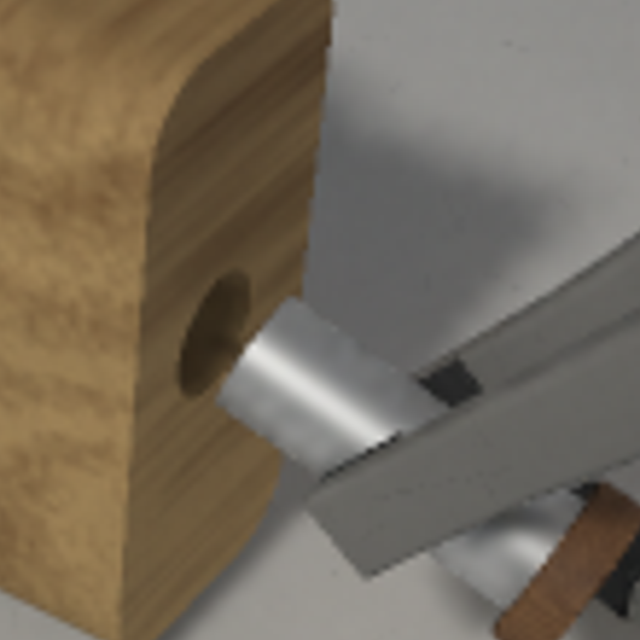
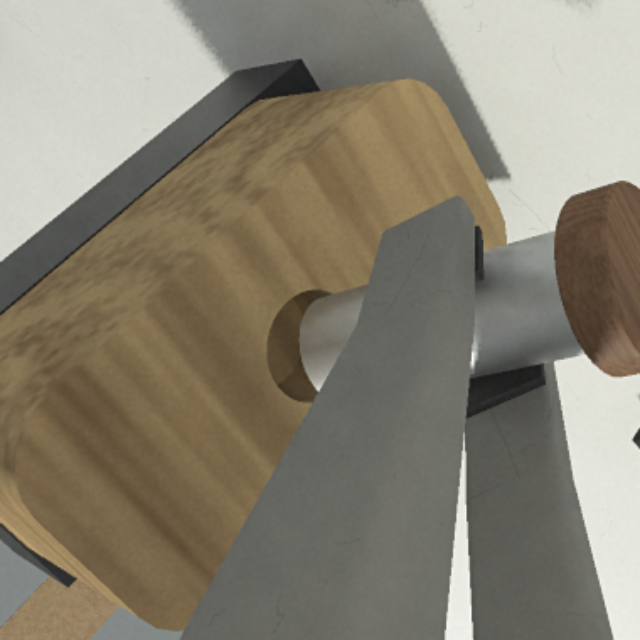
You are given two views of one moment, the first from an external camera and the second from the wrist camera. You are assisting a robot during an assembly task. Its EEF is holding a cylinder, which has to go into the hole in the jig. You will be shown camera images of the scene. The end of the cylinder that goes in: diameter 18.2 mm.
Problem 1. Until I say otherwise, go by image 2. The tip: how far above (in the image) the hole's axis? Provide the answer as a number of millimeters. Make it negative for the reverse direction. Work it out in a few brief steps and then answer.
Tip at [337, 349], hole at [315, 346]
Gap along the axis ≈ 6.3 mm
Pushed straight in, it lands at [314, 346]
Its miss has a component of 0.3 px toward the top of the picture
Scale that way ≈ 5.86 px/mm
Offset = 0.3 / 5.86 = 0.1 mm
=> 0.1
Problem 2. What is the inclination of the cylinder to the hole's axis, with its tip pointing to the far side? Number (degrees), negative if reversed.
-10
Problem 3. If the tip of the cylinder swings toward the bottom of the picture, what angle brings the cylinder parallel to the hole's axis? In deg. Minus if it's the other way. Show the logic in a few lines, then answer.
Tip at [337, 349]
50 mm back along its center line: [607, 283]
If it were straight, that would be at [573, 388]
The difference has a component of 113.2 px toward the top of the picture
At about 7.42 px/mm, that's 113.2 / 7.42 = 15.3 mm
Its tail end leans asin(15.3 / 50) = 18° that way, so its tip points toward the bottom of the picture
=> -18
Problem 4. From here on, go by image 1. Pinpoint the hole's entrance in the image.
[214, 333]
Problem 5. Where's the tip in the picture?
[254, 350]
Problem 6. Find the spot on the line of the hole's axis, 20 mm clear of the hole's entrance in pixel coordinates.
[340, 386]
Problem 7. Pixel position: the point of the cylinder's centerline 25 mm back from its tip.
[402, 455]
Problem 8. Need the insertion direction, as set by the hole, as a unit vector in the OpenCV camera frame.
[-0.82, -0.37, 0.44]
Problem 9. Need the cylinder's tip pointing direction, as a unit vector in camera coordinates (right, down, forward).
[-0.80, -0.58, 0.15]
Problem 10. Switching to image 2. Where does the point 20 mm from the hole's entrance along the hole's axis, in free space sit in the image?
[391, 359]
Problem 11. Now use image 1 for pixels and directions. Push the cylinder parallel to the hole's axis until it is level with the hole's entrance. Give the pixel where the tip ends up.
[215, 333]
